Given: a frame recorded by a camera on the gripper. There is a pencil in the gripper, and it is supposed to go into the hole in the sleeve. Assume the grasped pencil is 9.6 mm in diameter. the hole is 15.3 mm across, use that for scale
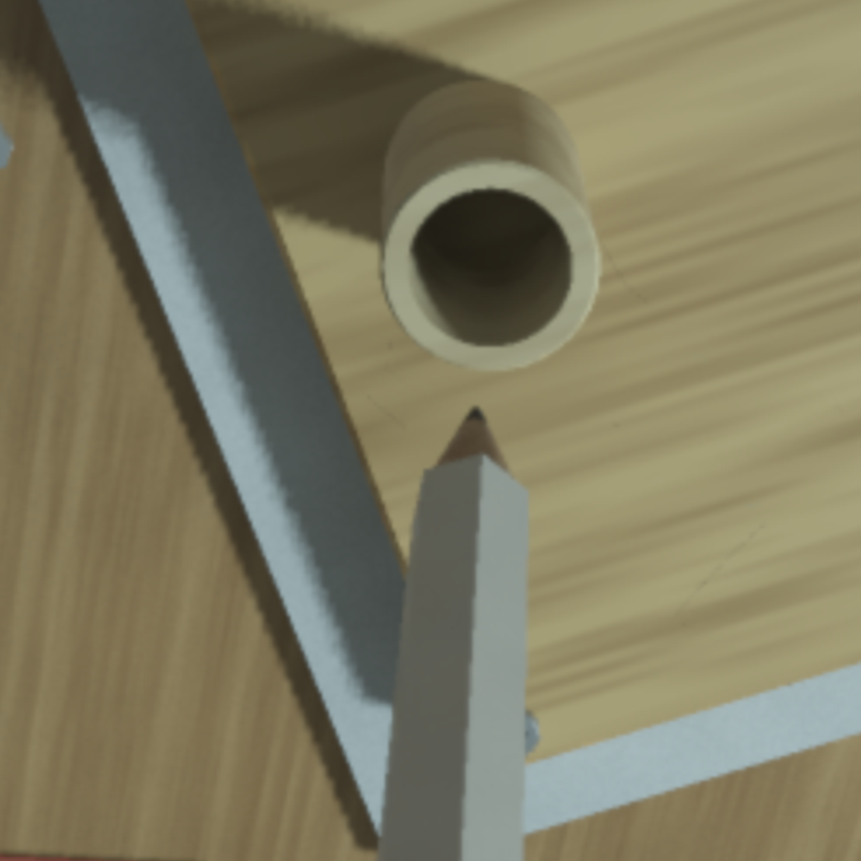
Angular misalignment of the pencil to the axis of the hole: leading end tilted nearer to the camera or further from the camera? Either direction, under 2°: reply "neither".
nearer
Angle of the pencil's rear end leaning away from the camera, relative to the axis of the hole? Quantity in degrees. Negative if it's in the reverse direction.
4
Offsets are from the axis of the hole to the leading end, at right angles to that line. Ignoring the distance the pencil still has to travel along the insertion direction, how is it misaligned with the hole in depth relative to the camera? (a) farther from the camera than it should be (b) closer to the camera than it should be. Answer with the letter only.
a
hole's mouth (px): x=490, y=268
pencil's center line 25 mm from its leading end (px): x=467, y=546
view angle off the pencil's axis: 24°
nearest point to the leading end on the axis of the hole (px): x=497, y=347
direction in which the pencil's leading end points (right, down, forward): [-0.06, -0.48, 0.87]
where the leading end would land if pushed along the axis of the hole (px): x=471, y=328
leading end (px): x=476, y=411
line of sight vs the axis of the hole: 17°
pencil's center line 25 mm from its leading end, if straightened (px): x=482, y=527
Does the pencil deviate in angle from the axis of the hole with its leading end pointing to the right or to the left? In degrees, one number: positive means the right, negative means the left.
3
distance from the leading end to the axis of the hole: 6.1 mm
